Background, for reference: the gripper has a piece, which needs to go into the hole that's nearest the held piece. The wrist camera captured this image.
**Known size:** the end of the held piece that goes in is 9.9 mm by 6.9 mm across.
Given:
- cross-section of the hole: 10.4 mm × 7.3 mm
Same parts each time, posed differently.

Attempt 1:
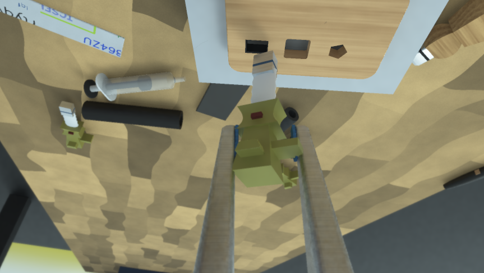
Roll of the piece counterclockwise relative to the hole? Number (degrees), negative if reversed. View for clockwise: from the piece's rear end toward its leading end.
22.9
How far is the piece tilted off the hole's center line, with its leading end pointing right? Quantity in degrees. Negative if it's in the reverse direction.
0.0
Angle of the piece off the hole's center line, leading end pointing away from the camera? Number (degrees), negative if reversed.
0.0
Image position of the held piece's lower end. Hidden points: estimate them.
(265, 57)

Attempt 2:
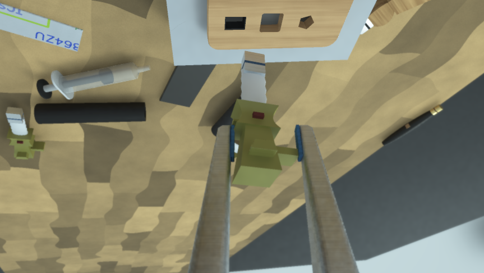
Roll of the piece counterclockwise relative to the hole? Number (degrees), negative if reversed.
-8.3
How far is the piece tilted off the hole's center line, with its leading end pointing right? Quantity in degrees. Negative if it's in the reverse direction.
8.0
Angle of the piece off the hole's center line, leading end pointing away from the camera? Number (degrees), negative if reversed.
2.5
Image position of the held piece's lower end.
(252, 57)

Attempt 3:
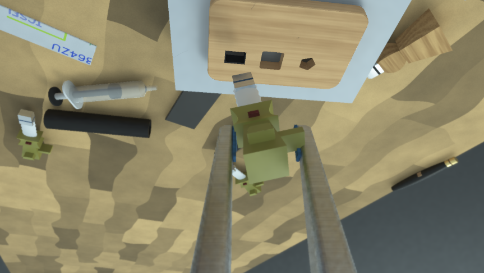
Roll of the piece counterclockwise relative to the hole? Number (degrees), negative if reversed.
14.1
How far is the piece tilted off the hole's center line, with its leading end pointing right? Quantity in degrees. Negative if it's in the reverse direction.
-7.5
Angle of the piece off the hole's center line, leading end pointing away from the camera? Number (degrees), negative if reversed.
15.2
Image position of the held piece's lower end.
(242, 79)

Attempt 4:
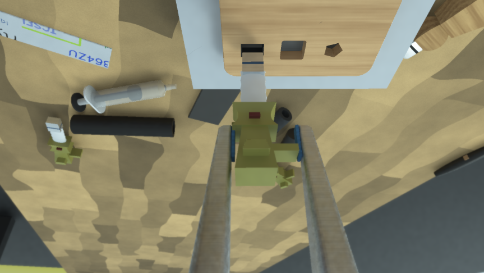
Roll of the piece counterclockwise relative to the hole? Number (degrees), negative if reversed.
0.0
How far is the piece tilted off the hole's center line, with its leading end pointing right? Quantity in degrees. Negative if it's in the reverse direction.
0.0
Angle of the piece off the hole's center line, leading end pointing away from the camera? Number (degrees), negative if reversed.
0.0
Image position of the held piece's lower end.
(252, 57)

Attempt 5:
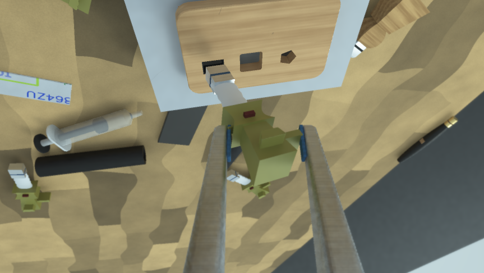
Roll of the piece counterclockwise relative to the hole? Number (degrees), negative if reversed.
-9.0
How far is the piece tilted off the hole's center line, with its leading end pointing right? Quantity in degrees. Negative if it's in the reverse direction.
-13.4
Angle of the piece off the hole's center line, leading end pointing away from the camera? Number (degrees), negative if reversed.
3.4
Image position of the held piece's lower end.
(214, 71)

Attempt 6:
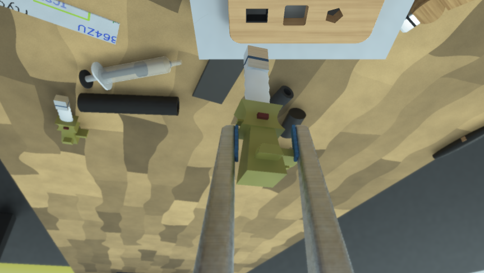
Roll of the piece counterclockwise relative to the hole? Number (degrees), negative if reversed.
-16.1
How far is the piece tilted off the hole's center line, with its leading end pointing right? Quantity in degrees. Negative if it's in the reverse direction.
-0.2
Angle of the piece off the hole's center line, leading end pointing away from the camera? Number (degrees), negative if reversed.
-5.2
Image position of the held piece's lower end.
(255, 51)

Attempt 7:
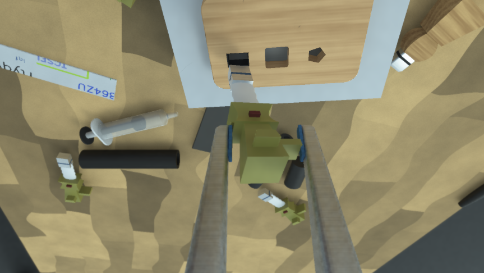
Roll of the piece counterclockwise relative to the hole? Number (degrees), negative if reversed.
-15.0
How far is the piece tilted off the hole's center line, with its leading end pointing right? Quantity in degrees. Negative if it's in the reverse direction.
-9.8
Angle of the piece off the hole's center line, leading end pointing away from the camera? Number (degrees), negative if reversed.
0.9
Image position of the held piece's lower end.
(237, 71)
